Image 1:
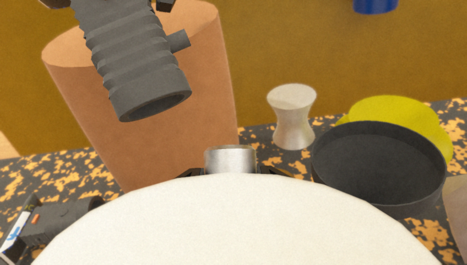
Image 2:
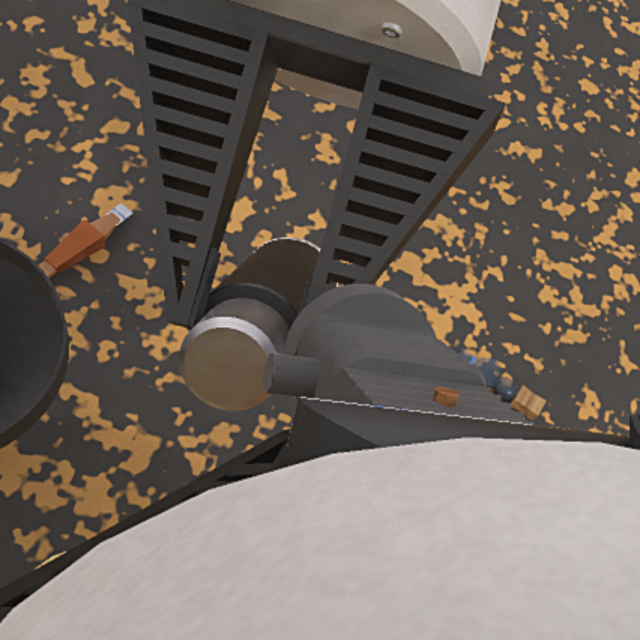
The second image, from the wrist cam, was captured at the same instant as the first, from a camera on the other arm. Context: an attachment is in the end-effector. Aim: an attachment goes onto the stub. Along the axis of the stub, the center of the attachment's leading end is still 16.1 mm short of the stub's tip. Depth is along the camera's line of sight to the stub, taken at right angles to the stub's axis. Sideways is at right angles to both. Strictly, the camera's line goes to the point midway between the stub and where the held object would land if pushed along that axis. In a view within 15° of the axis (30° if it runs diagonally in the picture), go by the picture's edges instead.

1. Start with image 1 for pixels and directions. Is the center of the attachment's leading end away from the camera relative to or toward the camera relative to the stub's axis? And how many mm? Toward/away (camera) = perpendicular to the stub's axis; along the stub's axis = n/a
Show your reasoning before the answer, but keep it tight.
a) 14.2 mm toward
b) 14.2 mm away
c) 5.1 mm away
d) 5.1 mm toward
Image 1: leading end at (156, 107), stub at (229, 147)
Image 2: leading end at (356, 355), stub at (227, 367)
Let g be the gap along the axis, d the offset away from image 1's camera, and s the offset to the right in image 1
s ≈ -31.9 mm
In image 1 it looks 17.9 mm out along the axis: 0.99 g - 0.11 d - 0.01 s = 17.9
In image 2 it looks -18.5 mm out along the axis: 0.43 g + 0.78 d + 0.45 s = -18.5
Solving: g = 16.2 mm, d = -14.2 mm
Answer: a

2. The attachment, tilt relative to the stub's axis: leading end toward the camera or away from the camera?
away

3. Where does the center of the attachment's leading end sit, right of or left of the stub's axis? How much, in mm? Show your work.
Leading end at (156, 107), stub at (229, 147)
Gap along the axis ≈ 16.1 mm
Pushed straight on, it lands at (156, 145)
Its miss has a component of 72.6 px left
Scale that way ≈ 2.28 px/mm
Offset = 72.6 / 2.28 = 31.8 mm
Answer: left, 31.8 mm

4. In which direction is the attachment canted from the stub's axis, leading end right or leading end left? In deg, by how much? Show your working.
Leading end at (156, 107)
30 mm back along its center line: (128, 42)
If it were straight, that would be at (157, 40)
The difference has a component of 27.3 px left
At about 2.39 px/mm, that's 27.3 / 2.39 = 11.4 mm
Its rear end leans asin(11.4 / 30) = 22° that way, so its leading end points right
Answer: right, 22°

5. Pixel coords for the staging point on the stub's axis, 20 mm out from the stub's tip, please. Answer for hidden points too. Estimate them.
(228, 105)

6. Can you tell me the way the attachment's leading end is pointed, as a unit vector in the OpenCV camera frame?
[0.40, 0.92, -0.02]

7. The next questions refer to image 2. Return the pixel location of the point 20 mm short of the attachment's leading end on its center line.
(384, 384)

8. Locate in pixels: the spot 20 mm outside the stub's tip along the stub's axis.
(202, 399)

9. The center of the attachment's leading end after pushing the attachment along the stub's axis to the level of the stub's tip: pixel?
(364, 332)
